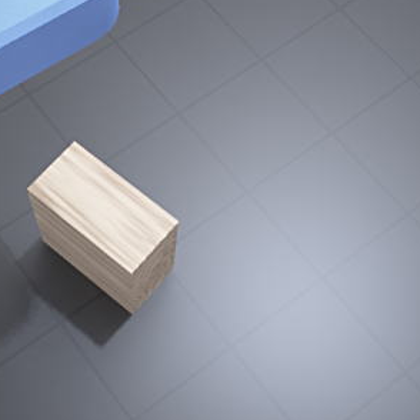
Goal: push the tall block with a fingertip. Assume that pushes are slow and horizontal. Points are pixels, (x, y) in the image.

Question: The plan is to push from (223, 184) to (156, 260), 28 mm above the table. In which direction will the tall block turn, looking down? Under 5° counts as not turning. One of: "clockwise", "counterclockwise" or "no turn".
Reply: clockwise
